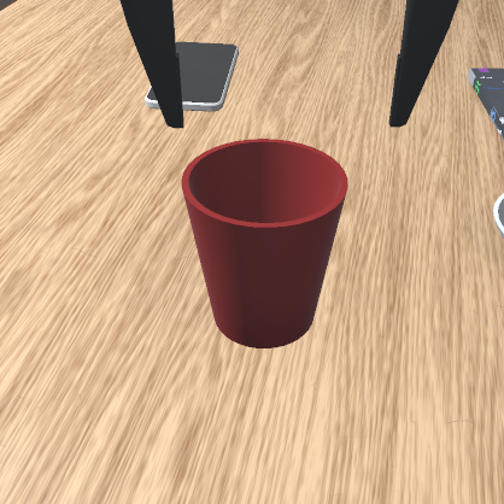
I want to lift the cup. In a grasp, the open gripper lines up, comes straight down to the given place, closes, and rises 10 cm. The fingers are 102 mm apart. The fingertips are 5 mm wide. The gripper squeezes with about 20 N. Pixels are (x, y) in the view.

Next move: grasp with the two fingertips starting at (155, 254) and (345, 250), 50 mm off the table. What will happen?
It's held firmly, and lifts cleanly.
